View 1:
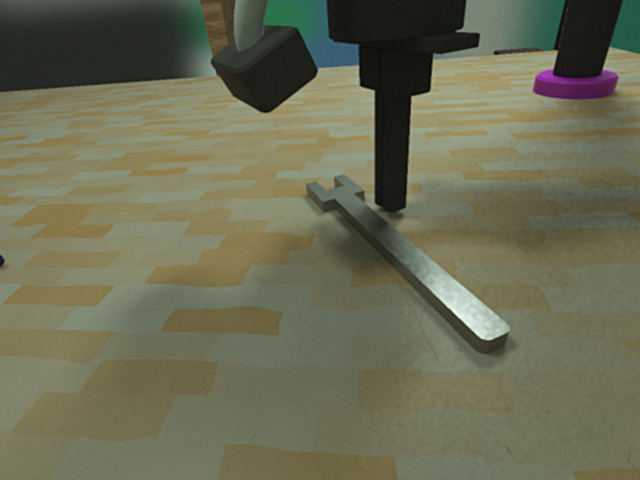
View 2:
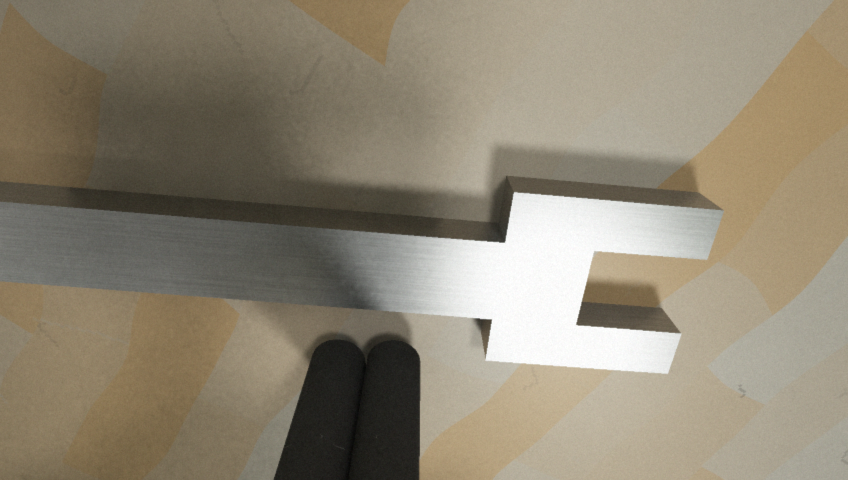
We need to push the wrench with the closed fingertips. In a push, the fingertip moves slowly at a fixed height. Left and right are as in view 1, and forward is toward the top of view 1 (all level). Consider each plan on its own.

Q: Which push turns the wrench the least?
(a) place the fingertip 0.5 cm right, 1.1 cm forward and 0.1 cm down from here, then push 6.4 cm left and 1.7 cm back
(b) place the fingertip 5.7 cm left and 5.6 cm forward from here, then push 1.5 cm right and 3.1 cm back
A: (b)

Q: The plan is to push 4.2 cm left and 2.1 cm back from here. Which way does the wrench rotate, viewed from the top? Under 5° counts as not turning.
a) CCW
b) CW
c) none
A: a

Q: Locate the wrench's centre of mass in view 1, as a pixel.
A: [377, 232]

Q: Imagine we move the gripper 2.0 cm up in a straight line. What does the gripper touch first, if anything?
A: Nothing

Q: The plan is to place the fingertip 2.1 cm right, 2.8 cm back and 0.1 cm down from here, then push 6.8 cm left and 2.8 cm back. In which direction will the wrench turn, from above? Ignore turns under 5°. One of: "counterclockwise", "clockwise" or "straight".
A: clockwise

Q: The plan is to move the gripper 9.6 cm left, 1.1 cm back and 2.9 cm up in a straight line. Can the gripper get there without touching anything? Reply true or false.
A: false

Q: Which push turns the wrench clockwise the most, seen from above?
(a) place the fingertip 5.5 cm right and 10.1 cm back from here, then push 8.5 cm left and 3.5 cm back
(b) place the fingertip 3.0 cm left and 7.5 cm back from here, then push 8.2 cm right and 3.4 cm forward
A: (a)

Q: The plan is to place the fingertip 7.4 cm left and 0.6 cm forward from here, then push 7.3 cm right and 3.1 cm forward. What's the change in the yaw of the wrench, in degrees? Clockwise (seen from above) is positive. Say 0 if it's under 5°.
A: 32

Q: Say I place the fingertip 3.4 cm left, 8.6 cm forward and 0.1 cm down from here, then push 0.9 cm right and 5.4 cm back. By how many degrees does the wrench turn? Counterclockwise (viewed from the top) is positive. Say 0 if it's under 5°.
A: 0

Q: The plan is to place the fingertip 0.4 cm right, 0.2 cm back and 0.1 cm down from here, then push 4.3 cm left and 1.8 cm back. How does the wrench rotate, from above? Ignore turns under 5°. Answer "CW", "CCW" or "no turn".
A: CCW

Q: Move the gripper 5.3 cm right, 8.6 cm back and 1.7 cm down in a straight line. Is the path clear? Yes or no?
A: No

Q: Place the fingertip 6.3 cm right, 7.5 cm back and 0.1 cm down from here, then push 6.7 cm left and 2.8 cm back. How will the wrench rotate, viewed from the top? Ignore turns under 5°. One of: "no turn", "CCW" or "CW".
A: CW

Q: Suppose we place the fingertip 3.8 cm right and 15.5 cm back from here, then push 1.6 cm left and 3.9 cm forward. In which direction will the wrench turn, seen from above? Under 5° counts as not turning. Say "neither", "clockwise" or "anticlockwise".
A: neither

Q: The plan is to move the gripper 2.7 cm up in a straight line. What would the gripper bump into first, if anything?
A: Nothing
